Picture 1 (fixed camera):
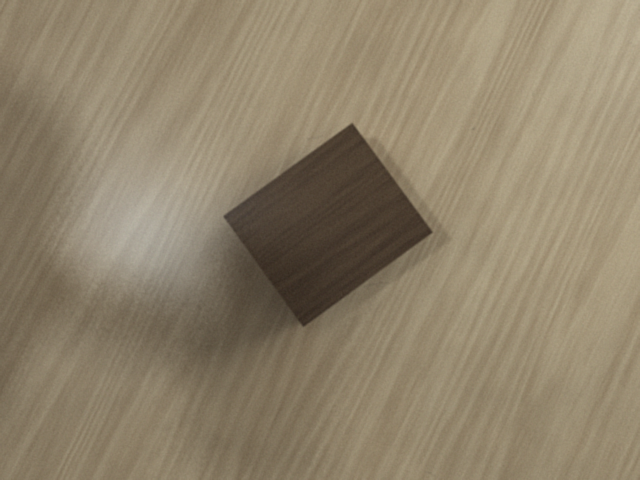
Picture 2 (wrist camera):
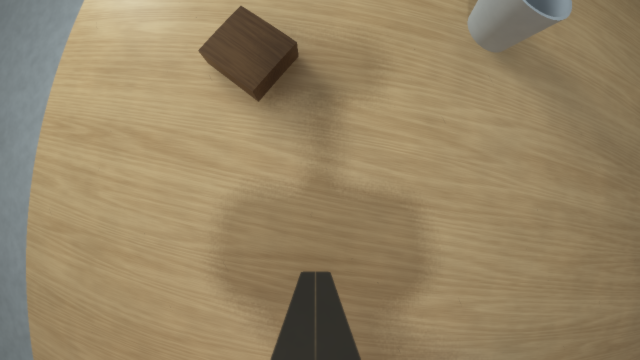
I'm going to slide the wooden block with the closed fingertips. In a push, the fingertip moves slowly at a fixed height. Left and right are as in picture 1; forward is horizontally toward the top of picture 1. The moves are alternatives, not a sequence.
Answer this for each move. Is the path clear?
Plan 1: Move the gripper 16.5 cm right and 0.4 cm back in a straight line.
Yes.
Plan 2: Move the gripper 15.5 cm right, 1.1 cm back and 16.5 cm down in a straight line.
No.
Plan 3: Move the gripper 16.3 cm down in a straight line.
No.
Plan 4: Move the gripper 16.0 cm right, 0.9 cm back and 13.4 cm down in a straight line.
No.
